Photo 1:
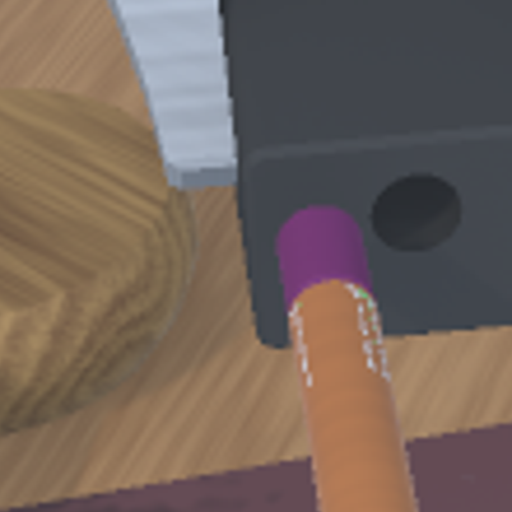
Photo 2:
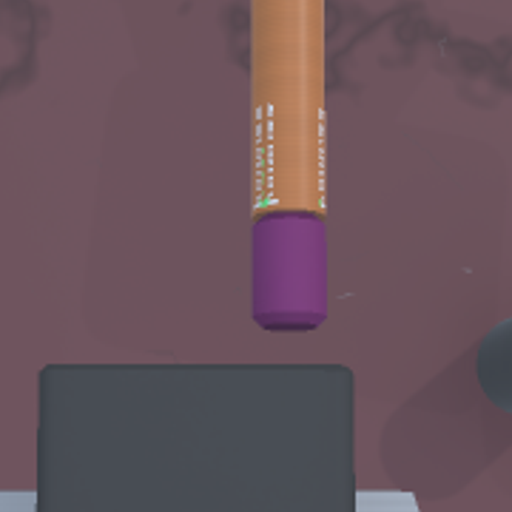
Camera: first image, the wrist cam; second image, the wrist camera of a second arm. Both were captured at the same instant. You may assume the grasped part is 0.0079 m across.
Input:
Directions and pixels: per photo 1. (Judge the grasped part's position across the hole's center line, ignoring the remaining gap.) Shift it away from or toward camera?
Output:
Away
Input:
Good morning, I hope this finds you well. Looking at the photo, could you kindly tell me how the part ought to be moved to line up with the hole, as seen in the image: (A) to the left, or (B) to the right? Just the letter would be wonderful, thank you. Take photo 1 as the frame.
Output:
B
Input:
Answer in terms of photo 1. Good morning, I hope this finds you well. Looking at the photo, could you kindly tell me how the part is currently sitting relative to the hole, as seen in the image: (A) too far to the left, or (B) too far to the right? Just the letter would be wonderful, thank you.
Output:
A
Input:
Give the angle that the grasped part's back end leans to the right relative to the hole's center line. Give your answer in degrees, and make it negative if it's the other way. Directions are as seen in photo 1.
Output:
0.0
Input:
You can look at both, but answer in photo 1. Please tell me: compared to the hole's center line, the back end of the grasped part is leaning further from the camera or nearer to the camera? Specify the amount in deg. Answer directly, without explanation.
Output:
0.0°
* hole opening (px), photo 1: [416, 214]
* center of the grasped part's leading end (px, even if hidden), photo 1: [318, 235]
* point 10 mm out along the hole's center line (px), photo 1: [431, 279]
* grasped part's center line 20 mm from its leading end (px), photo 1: [343, 376]
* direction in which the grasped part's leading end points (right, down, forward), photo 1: [-0.14, -0.77, 0.62]
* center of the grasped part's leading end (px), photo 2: [289, 327]
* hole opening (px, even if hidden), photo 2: [197, 374]
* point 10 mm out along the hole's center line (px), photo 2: [197, 282]
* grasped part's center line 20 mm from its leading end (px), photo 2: [288, 144]
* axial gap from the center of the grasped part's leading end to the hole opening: 4.8 mm
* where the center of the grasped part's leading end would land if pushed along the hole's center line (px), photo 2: [290, 371]
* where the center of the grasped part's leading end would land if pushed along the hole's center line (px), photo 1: [312, 204]
